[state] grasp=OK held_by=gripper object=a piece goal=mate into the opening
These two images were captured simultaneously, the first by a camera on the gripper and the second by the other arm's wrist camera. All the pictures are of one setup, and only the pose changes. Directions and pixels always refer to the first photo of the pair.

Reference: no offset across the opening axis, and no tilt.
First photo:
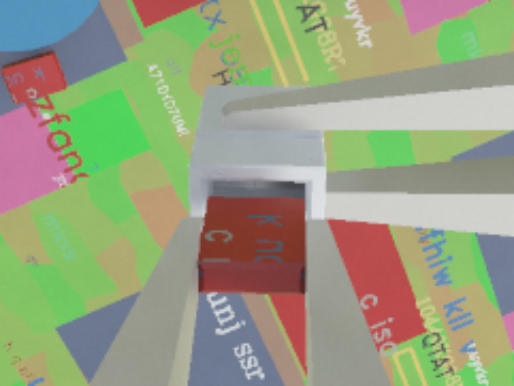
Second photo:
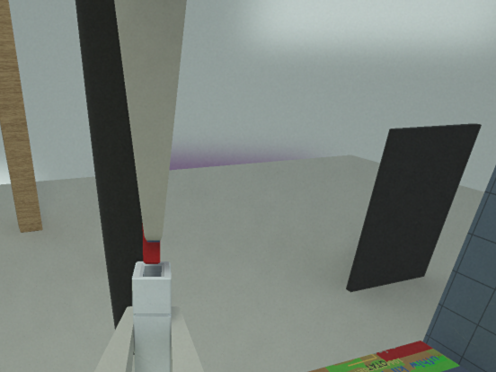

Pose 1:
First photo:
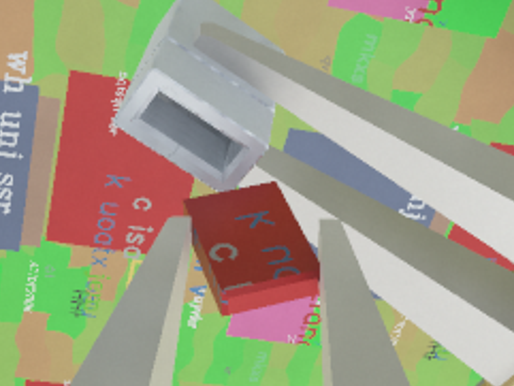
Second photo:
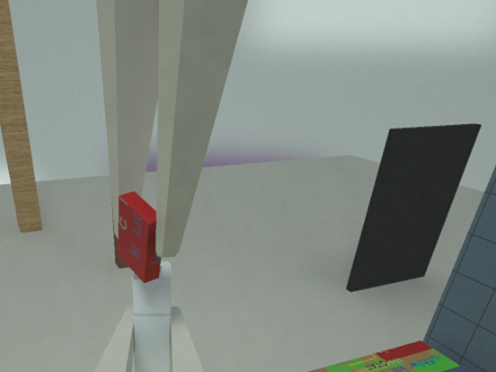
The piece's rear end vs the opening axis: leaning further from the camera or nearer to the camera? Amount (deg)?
Further, 4 degrees
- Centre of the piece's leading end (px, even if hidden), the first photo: (228, 199)
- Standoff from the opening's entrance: 3.6 mm

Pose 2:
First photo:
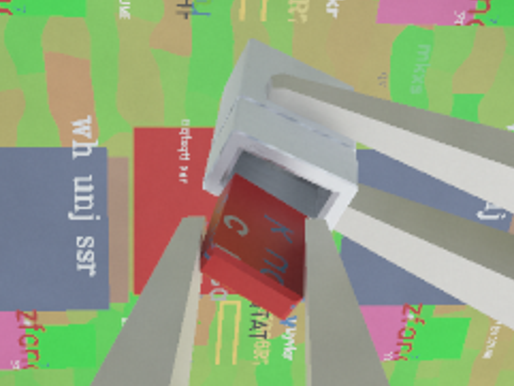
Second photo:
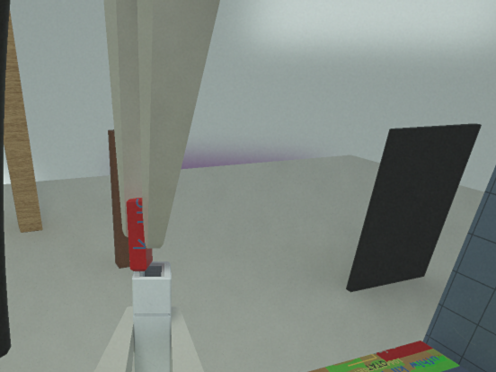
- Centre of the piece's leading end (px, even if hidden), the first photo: (268, 206)
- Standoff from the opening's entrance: 0.7 mm
